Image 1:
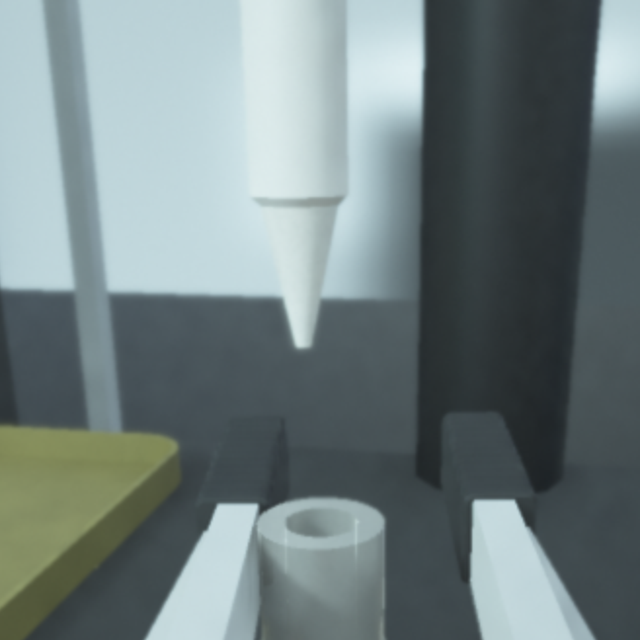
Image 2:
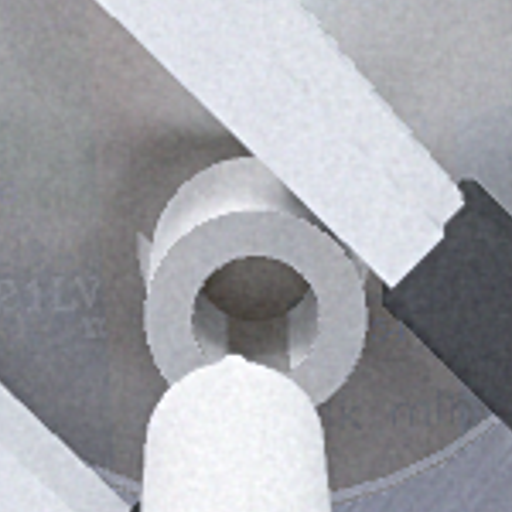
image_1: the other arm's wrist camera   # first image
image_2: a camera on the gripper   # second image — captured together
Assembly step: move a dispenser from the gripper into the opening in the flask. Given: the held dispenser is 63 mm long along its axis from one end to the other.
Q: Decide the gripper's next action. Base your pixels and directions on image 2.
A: Move the dispenser 1 mm right and 3 mm farther from the camera. Then slide it straight in.
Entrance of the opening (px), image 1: (320, 522)
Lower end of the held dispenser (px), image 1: (303, 346)
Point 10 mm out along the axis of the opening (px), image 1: (319, 445)
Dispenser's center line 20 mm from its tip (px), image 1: (298, 154)
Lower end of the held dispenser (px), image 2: (233, 367)
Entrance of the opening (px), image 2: (255, 318)
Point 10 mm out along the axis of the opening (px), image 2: (256, 360)
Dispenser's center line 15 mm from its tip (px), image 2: (234, 442)
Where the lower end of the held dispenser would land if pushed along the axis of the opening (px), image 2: (234, 271)
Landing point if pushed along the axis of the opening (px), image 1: (308, 533)

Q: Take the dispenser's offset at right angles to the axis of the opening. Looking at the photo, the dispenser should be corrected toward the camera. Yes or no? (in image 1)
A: No
